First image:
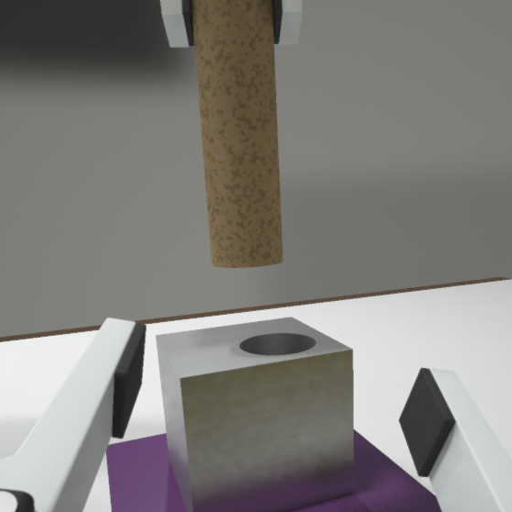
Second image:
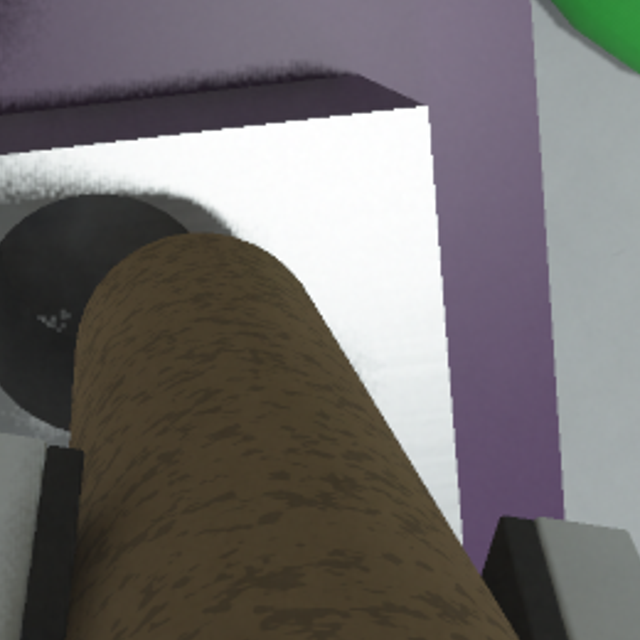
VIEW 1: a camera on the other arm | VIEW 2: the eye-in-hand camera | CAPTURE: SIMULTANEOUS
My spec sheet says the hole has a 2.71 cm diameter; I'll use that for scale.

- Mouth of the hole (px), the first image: [277, 343]
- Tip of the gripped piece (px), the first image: [247, 262]
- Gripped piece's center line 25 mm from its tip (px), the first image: [242, 184]
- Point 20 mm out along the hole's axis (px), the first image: [275, 287]
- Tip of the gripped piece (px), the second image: [200, 356]
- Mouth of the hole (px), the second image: [100, 316]
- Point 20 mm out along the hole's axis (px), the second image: [100, 355]
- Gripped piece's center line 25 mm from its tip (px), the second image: [217, 422]
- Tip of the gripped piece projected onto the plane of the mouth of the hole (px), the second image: [186, 298]
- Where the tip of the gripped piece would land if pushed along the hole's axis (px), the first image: [252, 348]
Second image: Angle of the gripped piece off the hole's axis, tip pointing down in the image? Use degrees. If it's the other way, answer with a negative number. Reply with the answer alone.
0
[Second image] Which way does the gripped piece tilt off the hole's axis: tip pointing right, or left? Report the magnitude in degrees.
0°
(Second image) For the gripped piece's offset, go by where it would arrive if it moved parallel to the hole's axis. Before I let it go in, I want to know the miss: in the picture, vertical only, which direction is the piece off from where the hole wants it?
Up
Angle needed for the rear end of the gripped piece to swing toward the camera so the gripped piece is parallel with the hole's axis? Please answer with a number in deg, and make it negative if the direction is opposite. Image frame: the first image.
0
